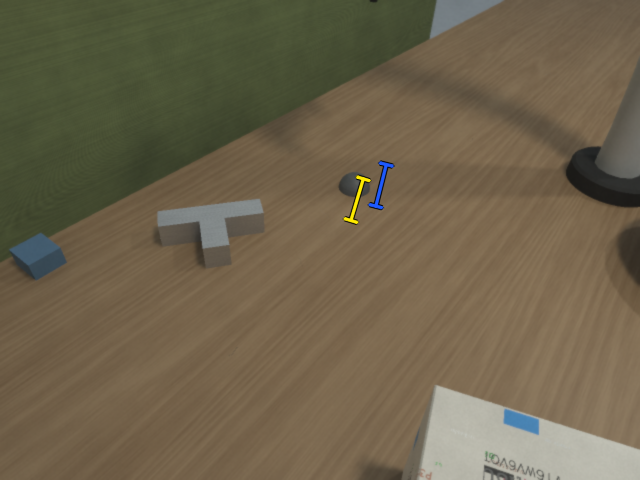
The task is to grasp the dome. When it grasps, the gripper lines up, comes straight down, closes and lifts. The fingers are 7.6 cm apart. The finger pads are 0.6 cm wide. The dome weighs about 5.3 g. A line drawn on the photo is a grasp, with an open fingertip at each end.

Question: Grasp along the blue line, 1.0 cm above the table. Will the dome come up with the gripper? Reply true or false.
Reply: false
